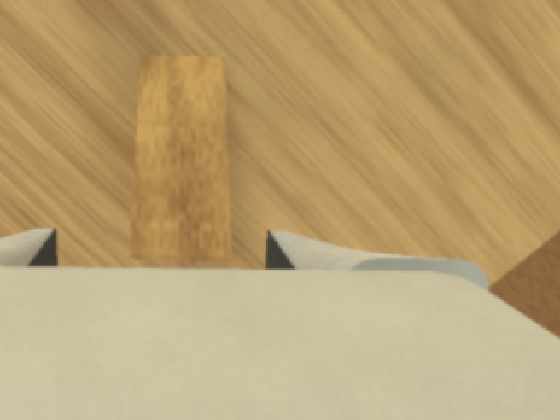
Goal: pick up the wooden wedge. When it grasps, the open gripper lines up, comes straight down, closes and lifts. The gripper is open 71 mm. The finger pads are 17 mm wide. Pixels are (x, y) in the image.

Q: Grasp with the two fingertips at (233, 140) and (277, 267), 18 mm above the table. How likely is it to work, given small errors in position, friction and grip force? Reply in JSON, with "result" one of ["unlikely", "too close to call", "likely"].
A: {"result": "unlikely"}
